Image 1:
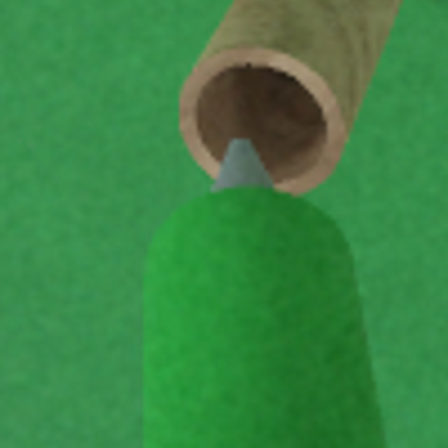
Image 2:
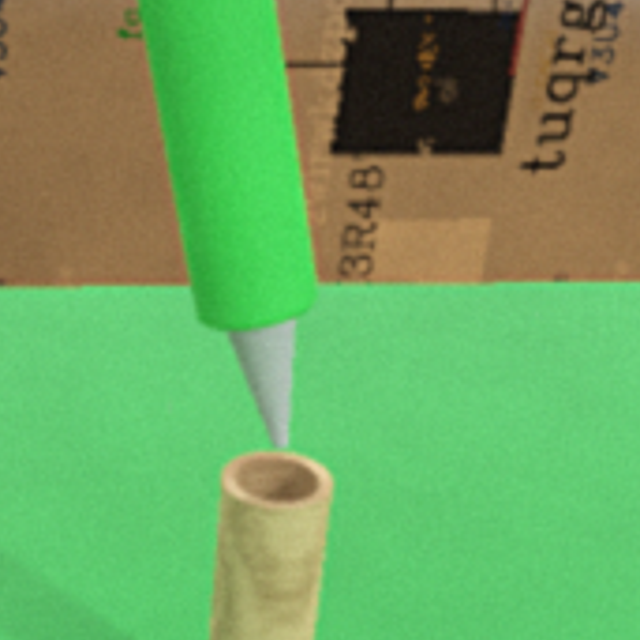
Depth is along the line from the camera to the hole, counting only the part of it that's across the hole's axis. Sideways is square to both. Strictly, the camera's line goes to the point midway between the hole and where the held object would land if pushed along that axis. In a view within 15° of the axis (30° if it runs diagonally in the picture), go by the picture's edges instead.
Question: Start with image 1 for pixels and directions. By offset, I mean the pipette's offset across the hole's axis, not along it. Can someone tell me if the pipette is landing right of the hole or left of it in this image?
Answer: It's landing left of it.
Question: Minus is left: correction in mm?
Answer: 1 mm
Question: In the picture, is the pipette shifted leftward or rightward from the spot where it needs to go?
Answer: It's shifted leftward.
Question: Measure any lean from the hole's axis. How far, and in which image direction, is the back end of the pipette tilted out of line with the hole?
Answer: 14° to the right
